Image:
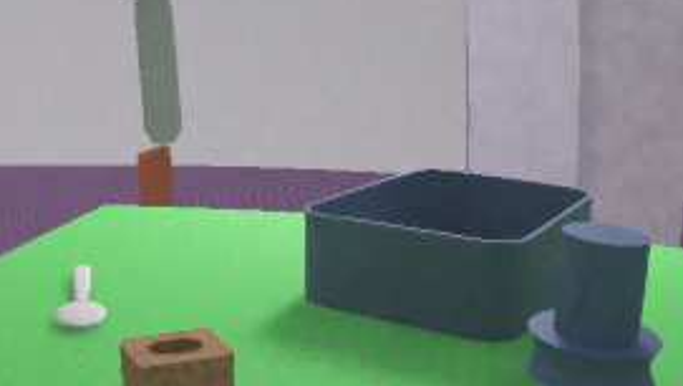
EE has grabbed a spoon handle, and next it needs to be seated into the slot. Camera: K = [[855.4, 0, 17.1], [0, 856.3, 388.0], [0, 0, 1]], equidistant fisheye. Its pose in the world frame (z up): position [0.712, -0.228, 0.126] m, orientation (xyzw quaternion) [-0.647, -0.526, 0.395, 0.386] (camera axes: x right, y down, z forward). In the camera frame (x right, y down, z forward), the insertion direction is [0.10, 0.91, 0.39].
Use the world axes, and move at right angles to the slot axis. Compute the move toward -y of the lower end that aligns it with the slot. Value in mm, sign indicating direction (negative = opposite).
0.4

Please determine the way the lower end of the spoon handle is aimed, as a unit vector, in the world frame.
[0.00, 0.00, -1.00]

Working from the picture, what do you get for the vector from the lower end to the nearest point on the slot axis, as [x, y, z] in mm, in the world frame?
[2.0, -0.4, 0.0]

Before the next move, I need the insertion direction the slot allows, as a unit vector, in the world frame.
[0.00, 0.00, -1.00]

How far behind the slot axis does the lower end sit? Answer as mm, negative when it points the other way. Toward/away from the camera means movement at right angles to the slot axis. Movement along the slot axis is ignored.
2.0

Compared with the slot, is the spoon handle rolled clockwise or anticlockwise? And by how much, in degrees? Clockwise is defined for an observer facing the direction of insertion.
Unclear from this view: somewhere between 21° clockwise and 10° anticlockwise. A closer look or another angle would help.

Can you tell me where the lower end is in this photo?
[164, 142]

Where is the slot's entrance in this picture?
[175, 346]

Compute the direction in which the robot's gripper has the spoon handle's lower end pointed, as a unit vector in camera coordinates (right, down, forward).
[0.11, 0.91, 0.39]

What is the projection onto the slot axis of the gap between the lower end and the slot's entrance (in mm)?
63.2 mm

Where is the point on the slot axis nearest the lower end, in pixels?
[164, 143]

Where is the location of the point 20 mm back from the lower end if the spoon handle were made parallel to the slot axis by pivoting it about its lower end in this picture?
[159, 75]
